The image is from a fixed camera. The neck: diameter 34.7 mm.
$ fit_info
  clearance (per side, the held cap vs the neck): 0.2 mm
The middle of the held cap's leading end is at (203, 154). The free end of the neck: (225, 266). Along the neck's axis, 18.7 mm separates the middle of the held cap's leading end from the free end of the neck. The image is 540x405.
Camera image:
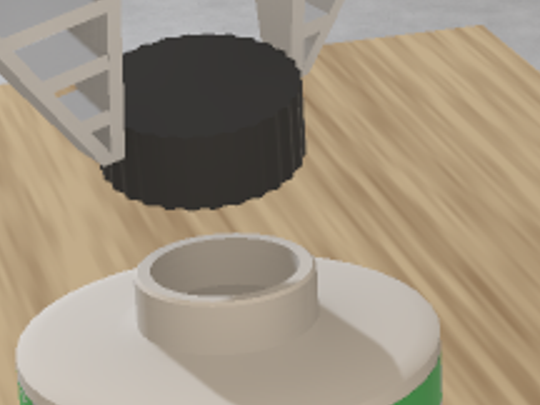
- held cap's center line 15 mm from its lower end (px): (197, 86)
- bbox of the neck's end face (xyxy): [137, 233, 312, 301]
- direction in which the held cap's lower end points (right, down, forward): [0.03, 0.88, 0.48]
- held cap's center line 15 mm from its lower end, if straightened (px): (198, 80)
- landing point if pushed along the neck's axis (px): (208, 245)

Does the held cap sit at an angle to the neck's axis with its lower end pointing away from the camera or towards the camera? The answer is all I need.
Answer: away

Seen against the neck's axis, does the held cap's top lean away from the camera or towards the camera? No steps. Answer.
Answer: towards

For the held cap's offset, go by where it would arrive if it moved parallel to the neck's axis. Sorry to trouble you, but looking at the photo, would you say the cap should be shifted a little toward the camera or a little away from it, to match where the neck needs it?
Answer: toward

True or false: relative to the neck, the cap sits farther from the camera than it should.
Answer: True
